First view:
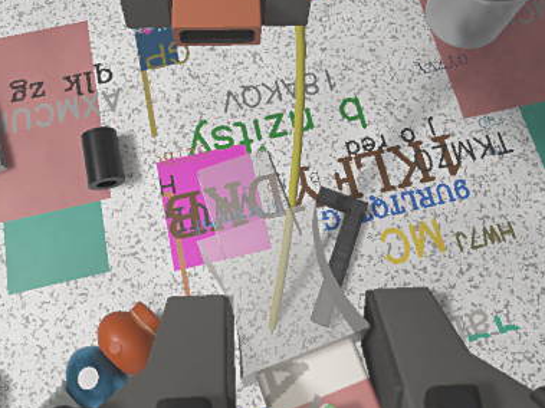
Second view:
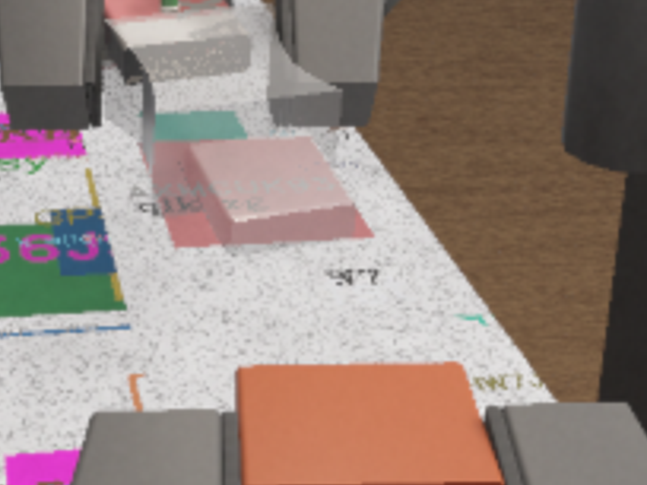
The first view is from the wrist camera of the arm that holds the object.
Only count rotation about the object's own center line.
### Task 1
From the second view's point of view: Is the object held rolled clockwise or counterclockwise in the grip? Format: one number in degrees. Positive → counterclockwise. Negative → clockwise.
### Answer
-3
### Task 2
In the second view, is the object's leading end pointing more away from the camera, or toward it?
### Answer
toward
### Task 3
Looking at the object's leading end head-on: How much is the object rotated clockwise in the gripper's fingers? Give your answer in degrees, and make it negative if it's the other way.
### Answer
3
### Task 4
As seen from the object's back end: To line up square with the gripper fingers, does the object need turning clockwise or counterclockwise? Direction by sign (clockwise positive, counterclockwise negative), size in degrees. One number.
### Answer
3
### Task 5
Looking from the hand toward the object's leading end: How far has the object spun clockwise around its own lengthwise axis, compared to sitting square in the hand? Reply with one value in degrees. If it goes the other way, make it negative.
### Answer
-3
